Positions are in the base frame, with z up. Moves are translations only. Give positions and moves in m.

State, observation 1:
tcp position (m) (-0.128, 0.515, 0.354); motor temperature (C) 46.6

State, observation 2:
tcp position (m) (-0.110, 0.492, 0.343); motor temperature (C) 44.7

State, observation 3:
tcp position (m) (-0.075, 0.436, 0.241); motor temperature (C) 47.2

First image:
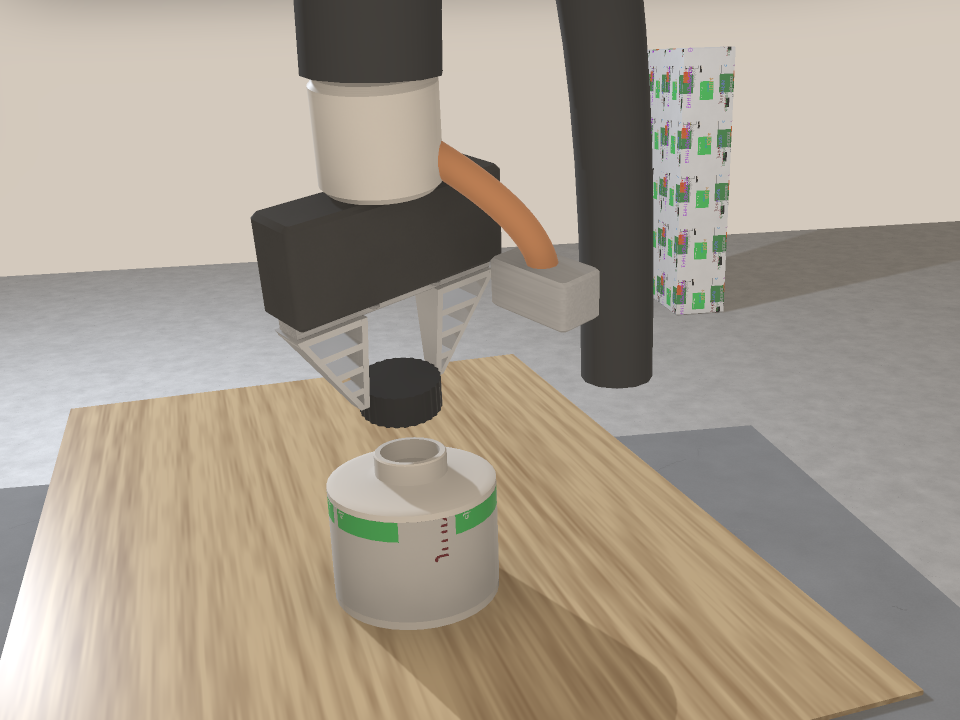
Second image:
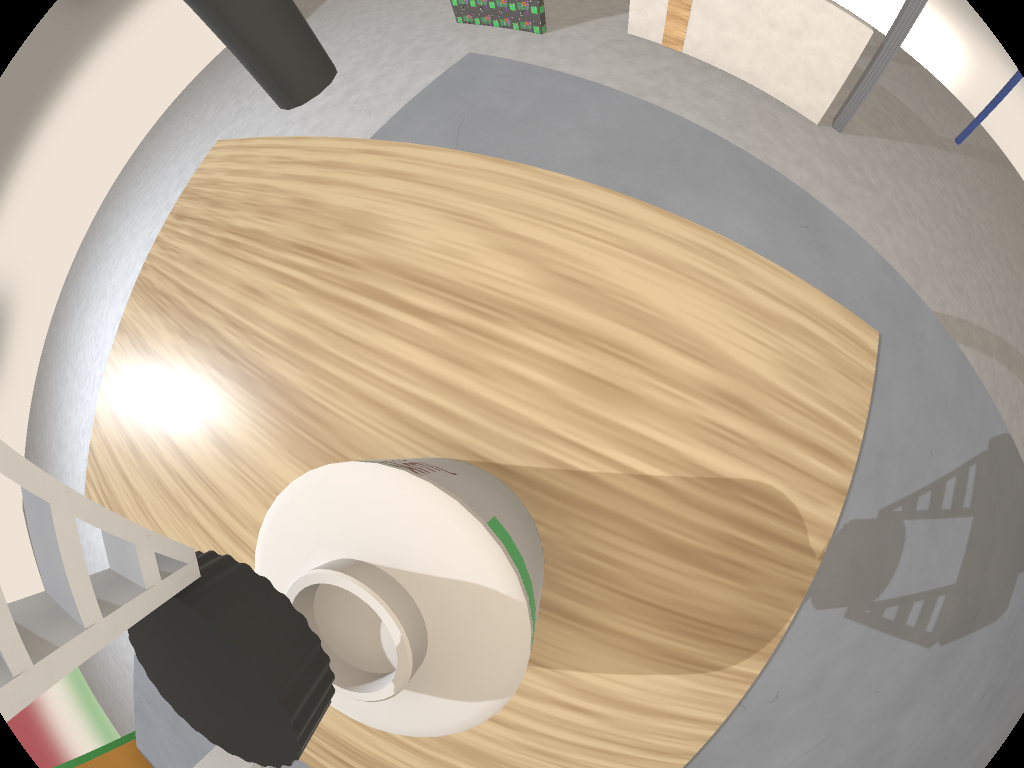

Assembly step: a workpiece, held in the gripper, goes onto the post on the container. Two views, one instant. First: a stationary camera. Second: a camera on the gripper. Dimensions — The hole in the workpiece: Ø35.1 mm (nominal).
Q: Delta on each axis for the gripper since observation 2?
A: (0.035, -0.056, -0.102)
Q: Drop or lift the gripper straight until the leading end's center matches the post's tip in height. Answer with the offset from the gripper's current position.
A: (0.000, 0.000, -0.019)
